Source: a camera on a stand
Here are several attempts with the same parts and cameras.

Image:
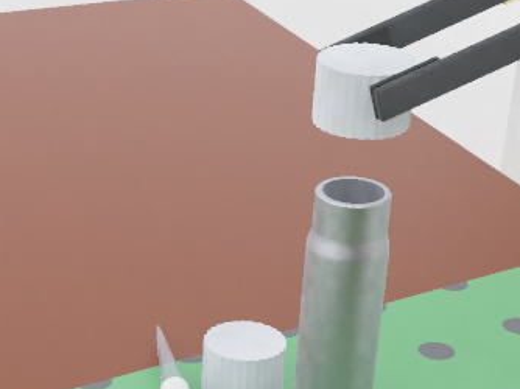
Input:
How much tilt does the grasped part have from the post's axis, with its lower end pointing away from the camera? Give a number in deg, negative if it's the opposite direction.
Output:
0

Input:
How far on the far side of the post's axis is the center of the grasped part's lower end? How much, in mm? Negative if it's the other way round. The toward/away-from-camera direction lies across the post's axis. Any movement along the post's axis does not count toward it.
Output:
0.0

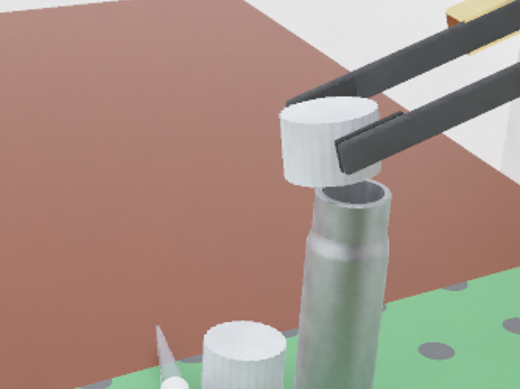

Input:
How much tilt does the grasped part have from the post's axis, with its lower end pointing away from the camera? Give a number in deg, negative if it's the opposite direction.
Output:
-5

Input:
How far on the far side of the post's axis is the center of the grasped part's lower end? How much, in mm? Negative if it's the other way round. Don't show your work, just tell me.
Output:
-5.3

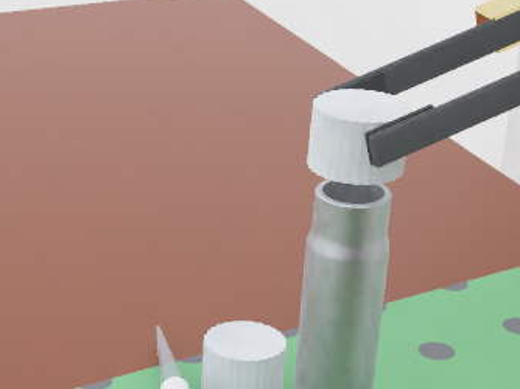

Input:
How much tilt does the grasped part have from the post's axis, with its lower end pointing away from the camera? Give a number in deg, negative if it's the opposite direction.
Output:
-1

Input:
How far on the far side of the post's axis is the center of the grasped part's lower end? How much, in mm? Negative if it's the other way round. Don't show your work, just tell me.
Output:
-2.3

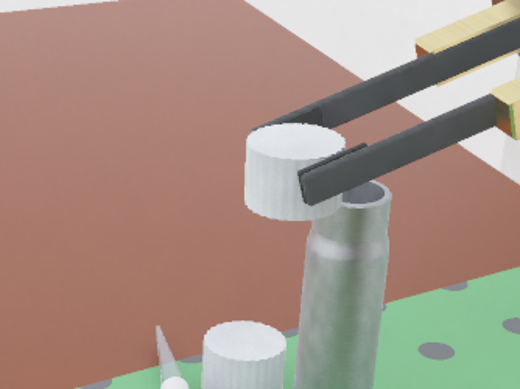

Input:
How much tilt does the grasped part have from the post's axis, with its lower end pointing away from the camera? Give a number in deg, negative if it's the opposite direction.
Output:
0

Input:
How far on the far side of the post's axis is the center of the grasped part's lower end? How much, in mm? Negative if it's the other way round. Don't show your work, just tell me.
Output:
-15.0

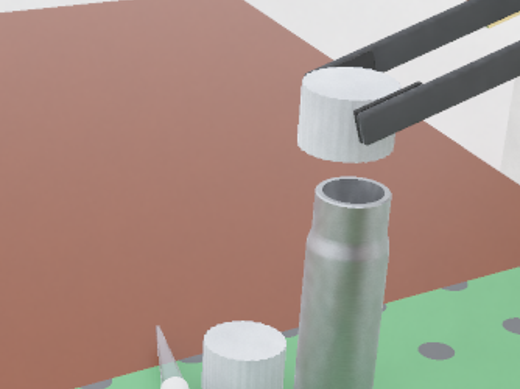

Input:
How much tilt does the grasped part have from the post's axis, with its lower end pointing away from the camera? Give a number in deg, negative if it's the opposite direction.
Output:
0

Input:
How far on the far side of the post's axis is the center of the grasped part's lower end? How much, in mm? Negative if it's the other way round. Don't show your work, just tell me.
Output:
+2.2

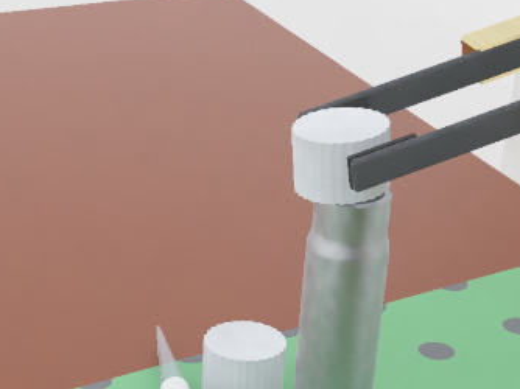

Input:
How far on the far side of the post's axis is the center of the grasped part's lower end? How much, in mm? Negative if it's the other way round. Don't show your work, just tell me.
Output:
-4.6

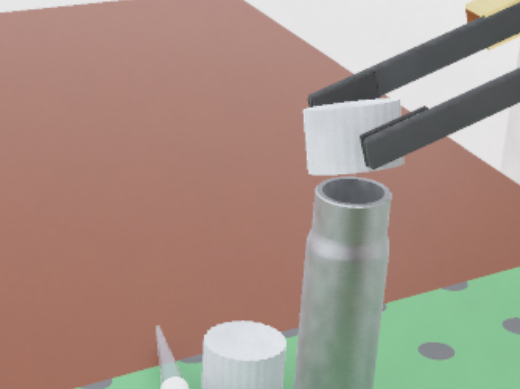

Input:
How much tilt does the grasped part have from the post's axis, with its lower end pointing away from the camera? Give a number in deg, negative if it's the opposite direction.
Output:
-16

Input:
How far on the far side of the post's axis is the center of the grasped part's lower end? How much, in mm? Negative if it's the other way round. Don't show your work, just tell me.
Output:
+2.2

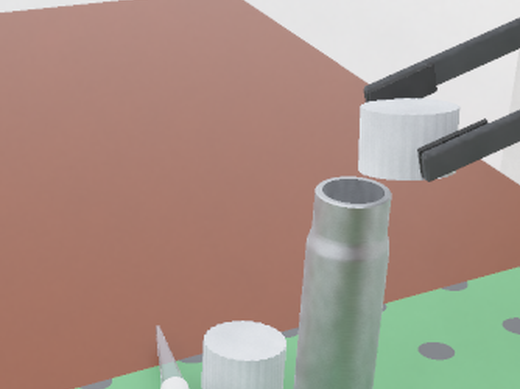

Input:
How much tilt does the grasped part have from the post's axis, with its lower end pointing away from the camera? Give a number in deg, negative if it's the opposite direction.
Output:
-10

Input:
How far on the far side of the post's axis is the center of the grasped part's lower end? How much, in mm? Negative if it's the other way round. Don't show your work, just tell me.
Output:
-1.1
